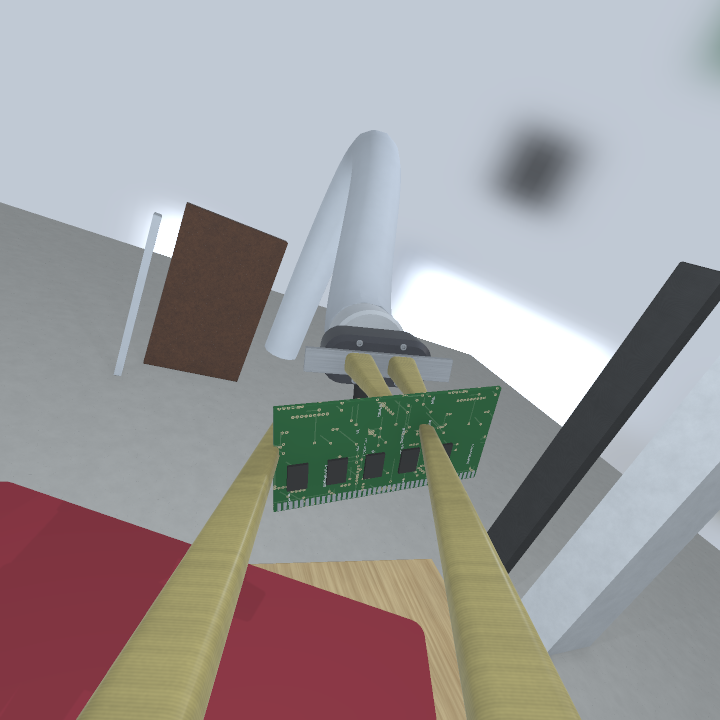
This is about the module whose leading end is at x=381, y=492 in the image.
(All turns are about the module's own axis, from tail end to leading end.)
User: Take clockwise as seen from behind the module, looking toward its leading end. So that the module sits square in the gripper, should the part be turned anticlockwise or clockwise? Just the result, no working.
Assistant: Clockwise

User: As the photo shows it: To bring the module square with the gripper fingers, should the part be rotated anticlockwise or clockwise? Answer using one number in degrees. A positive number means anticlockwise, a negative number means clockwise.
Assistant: -19

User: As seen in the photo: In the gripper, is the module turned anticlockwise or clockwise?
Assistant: Anticlockwise
